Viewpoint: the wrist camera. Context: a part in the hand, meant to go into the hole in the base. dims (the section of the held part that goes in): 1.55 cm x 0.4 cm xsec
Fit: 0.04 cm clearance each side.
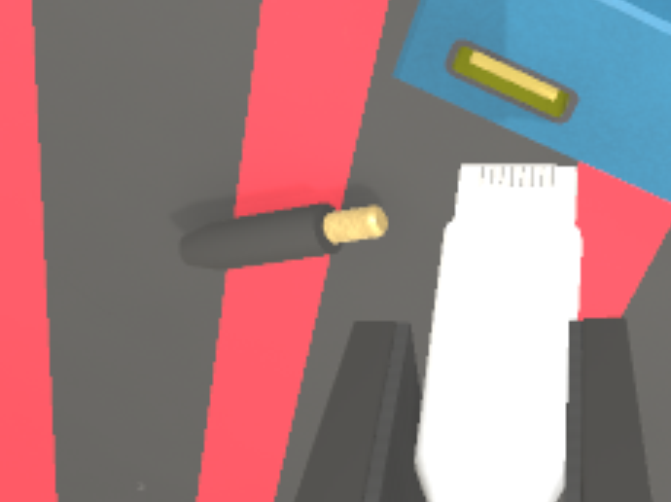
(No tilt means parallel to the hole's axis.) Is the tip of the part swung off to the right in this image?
No.
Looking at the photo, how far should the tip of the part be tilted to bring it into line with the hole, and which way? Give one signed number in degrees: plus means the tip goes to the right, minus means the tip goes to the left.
9°
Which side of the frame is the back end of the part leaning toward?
Right
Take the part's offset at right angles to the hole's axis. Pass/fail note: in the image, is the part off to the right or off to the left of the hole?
Off to the right
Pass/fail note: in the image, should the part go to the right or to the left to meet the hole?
To the left
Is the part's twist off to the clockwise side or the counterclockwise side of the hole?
counterclockwise
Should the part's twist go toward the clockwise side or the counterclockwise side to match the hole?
clockwise
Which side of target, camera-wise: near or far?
Far.
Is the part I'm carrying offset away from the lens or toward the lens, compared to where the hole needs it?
It's offset away from the lens.
